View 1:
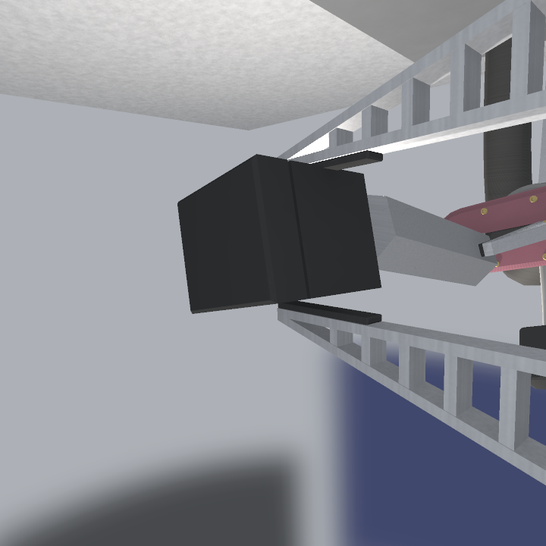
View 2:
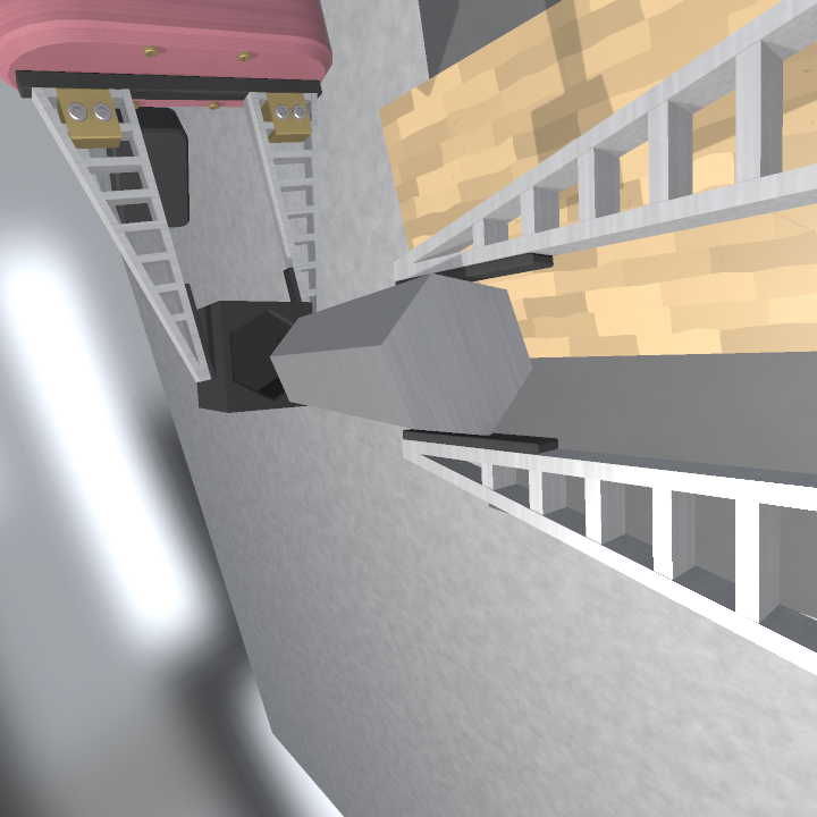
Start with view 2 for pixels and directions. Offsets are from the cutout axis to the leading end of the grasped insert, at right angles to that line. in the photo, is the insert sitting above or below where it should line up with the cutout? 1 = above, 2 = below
2
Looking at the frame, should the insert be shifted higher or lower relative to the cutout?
Higher
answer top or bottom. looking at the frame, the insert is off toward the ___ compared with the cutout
bottom
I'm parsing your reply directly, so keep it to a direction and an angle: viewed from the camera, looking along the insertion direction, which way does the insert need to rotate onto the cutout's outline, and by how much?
clockwise 20°
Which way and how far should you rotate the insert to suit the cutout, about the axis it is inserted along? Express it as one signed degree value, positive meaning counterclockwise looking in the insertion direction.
-20°
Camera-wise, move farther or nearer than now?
Nearer
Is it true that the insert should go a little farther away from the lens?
No
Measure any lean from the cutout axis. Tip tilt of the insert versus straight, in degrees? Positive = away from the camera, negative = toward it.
+9°
